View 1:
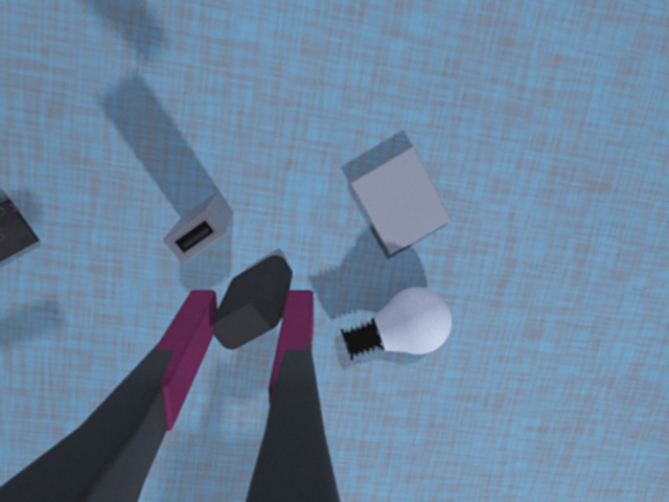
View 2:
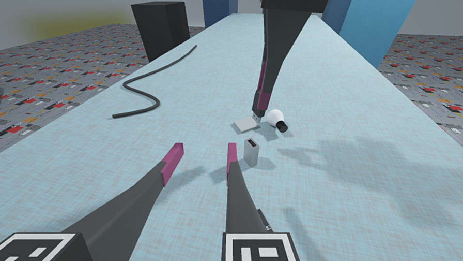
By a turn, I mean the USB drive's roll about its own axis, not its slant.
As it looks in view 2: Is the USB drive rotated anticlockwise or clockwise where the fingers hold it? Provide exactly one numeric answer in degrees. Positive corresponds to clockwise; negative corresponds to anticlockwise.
-31
